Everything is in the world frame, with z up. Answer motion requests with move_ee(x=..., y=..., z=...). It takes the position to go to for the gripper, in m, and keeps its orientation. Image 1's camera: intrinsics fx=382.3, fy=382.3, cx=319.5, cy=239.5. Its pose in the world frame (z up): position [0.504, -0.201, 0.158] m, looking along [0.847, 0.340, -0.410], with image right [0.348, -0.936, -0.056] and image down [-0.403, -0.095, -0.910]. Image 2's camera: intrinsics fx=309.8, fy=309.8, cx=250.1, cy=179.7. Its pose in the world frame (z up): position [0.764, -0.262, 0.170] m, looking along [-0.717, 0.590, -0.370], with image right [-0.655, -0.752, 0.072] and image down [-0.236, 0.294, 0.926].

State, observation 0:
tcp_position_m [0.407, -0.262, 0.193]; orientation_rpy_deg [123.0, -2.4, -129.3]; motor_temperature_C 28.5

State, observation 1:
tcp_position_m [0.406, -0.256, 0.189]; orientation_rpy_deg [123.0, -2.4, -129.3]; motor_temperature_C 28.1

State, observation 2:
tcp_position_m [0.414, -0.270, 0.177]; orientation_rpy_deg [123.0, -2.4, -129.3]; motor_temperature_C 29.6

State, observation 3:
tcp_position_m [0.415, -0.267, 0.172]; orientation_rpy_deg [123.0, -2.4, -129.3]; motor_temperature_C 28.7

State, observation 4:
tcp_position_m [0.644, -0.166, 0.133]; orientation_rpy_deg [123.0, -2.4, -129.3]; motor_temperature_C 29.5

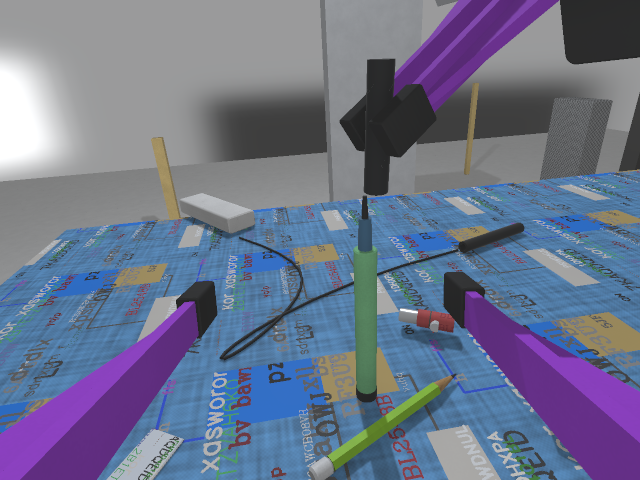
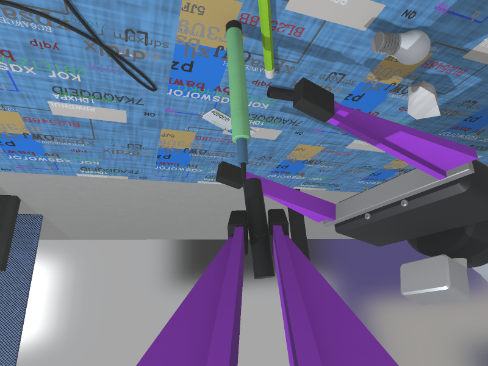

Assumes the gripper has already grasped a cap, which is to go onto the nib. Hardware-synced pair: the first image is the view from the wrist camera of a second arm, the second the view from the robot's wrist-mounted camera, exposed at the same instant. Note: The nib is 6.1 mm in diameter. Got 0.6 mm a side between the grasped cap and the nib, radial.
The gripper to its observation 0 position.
move_ee(x=0.407, y=-0.262, z=0.193)

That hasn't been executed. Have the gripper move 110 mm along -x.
move_ee(x=0.534, y=-0.166, z=0.133)

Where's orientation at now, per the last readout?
[123.0, -2.4, -129.3]
